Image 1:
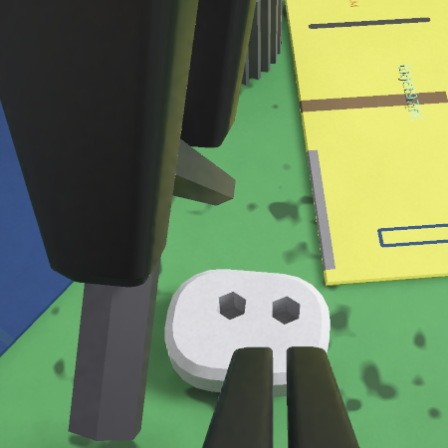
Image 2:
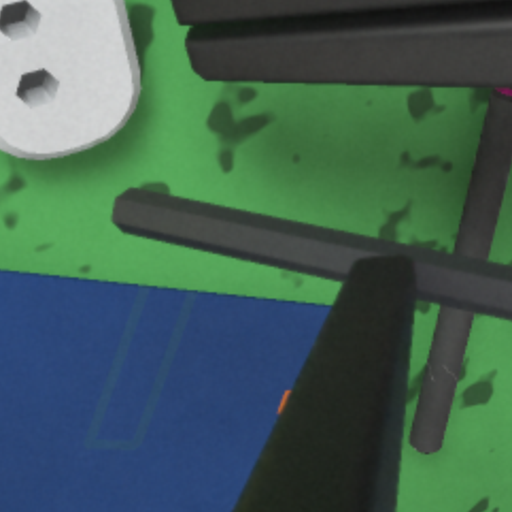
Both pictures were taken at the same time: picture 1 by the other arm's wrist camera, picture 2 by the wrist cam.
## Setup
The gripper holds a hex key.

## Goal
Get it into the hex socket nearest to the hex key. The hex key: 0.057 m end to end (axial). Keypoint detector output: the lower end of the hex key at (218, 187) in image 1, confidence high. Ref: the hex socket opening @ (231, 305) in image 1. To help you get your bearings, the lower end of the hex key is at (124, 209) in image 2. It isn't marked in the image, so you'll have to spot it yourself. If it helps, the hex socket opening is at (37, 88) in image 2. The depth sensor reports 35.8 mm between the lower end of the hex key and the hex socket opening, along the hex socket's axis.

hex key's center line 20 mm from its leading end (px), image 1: (200, 178)
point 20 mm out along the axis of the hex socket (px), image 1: (226, 245)
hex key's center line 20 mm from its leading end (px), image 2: (280, 243)
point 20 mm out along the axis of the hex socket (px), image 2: (78, 150)
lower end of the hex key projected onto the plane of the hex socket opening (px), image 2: (44, 89)
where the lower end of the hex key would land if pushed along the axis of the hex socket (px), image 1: (229, 309)

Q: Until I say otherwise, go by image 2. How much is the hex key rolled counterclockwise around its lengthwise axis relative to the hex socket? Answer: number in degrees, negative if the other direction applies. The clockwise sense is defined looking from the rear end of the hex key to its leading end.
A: -2

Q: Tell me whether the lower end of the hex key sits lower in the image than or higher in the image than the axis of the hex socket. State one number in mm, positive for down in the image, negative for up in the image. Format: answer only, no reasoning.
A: 0

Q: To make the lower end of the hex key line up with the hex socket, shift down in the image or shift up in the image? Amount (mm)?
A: 0 mm

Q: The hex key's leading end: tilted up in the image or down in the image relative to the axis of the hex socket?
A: down

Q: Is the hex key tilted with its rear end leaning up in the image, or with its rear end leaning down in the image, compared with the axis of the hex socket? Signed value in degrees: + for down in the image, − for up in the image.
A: -3

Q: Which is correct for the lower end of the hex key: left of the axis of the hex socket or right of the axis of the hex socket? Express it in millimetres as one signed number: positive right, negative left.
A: 1

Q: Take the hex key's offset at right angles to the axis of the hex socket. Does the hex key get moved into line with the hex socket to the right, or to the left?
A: left

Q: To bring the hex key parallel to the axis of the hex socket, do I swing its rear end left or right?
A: left

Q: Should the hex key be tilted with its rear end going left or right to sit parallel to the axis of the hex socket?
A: left

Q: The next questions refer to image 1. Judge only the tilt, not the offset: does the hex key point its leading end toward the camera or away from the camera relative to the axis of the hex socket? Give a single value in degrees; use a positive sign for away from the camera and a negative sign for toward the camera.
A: 33
